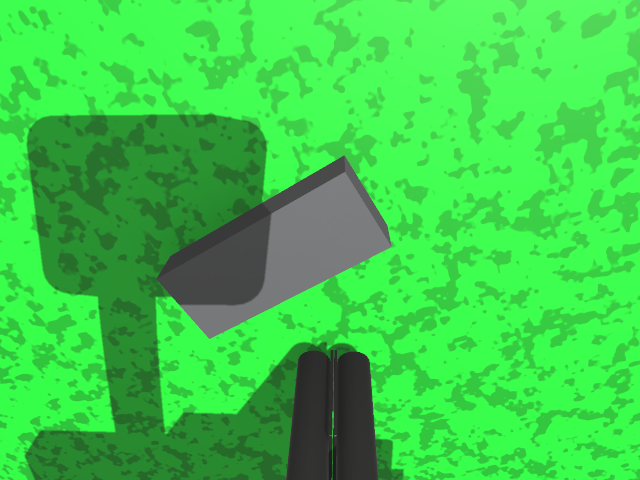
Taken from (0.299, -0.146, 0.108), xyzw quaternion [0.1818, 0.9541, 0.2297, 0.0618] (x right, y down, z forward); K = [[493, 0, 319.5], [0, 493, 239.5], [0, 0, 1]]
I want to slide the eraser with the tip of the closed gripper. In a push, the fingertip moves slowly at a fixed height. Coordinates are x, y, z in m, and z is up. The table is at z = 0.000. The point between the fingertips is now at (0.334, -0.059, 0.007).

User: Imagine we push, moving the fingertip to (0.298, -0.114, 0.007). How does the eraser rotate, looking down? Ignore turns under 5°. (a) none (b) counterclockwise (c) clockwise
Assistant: b
